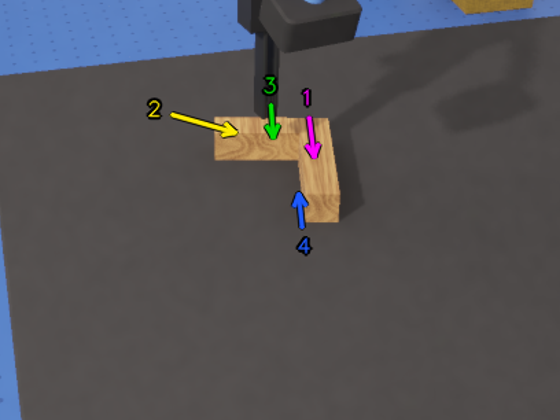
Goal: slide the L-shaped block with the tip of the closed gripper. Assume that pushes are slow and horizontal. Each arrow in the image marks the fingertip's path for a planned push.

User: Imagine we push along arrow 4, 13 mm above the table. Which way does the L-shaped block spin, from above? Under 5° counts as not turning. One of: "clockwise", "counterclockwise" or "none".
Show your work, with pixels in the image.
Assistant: The push goes from (302, 227) to (298, 194).
In the image, it goes mostly up.
The center of mass is at (293, 156).
The push's line passes through the center of mass.
Pushing up, through the center of mass, slides it with almost no turn.
Answer: none
